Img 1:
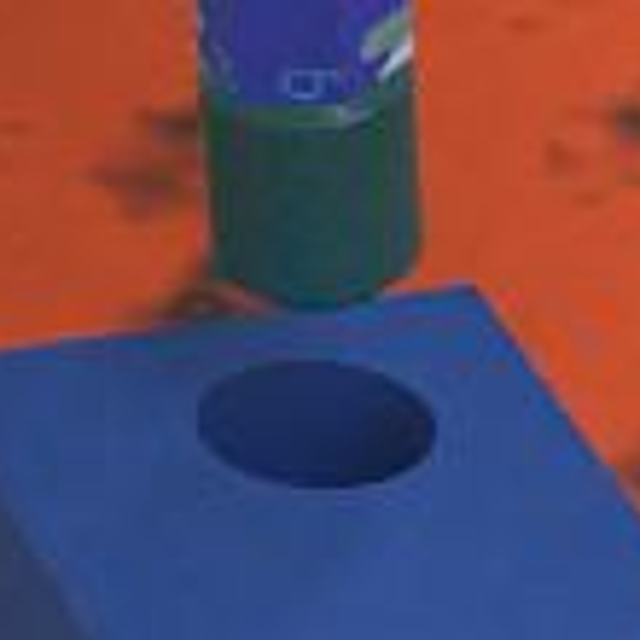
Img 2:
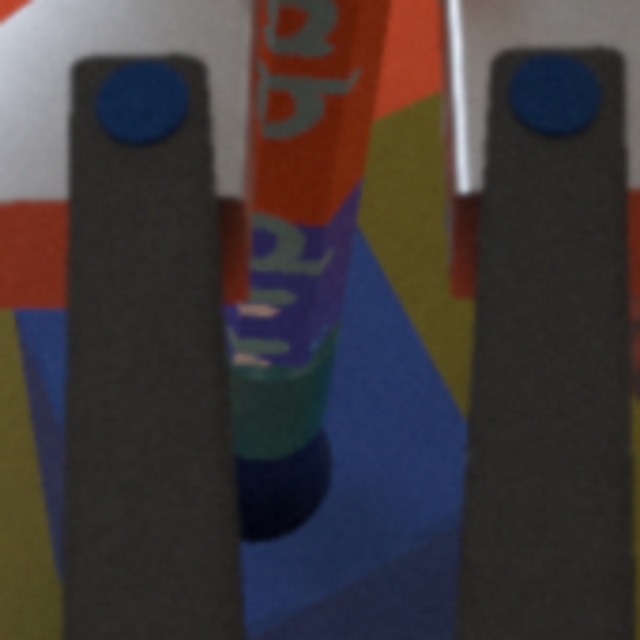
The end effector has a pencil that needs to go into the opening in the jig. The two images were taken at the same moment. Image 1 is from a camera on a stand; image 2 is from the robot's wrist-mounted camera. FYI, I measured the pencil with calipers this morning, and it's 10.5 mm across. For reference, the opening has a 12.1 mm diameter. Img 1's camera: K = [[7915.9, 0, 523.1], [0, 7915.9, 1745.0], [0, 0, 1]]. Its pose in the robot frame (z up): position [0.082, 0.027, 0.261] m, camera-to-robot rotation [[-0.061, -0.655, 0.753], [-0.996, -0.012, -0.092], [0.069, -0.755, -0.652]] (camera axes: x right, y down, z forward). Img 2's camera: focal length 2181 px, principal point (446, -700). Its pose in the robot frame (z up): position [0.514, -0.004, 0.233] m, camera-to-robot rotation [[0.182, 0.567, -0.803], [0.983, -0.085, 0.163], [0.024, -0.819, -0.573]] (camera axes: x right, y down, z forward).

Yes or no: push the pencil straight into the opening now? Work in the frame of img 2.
No. Swing the pencil's top 6.3° to the left and 3.9° nearer to the camera, pivoting on its leading end. Then push it straight in.
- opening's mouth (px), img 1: (316, 423)
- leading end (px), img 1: (318, 261)
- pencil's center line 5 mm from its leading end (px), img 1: (312, 174)
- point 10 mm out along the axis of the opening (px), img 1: (327, 247)
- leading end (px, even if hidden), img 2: (260, 403)
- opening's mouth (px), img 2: (258, 466)
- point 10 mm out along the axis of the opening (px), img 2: (255, 401)
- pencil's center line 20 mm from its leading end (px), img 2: (282, 241)
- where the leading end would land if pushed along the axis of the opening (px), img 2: (263, 463)
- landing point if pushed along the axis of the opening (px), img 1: (308, 425)
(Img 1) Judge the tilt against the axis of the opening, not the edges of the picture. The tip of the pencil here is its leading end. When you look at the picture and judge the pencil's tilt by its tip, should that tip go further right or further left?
The tip should go further left.
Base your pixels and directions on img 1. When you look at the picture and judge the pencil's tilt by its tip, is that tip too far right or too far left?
The tip is too far right.
